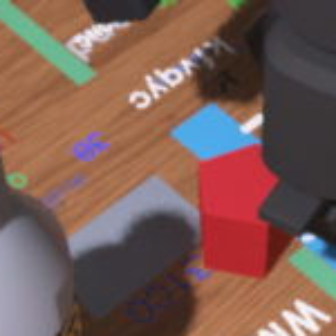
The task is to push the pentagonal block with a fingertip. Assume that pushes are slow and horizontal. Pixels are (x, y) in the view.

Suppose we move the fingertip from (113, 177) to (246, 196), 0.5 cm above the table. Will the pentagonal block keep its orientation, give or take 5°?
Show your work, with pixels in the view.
In the view, it goes mostly right.
The center of mass is at (244, 213). Projected to the push's height, it's at (243, 231).
The push's line passes above the center of mass.
Pushing right, above the center of mass, turns it clockwise.
Answer: No.
